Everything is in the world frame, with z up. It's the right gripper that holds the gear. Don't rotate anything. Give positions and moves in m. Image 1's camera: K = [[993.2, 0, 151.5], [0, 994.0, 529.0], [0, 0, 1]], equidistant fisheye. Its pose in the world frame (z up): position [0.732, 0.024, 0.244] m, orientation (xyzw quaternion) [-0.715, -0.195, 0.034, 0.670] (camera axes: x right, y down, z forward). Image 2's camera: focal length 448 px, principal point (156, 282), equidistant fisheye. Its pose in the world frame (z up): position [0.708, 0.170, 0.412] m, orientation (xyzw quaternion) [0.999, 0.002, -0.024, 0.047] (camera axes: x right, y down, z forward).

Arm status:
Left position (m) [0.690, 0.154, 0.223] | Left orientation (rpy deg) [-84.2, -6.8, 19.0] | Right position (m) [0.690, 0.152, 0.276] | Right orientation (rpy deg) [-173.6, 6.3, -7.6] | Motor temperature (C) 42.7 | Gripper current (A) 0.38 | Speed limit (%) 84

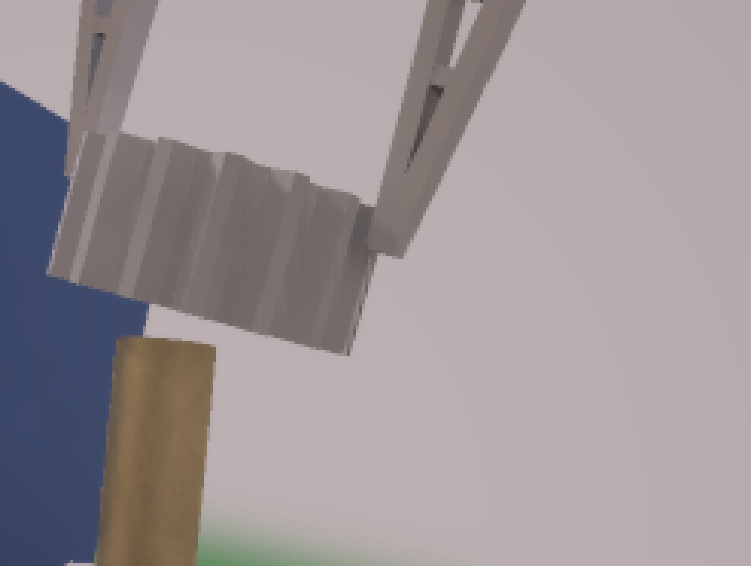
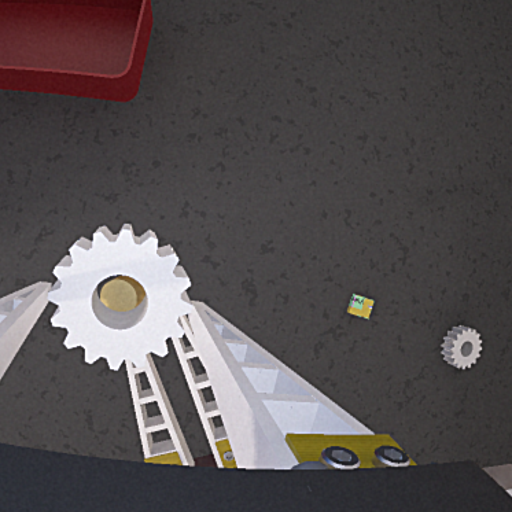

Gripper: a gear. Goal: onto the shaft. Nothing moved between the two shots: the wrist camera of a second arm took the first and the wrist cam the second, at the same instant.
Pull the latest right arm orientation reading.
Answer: [-173.6, 6.3, -7.6]
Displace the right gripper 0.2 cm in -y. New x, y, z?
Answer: [0.690, 0.150, 0.276]
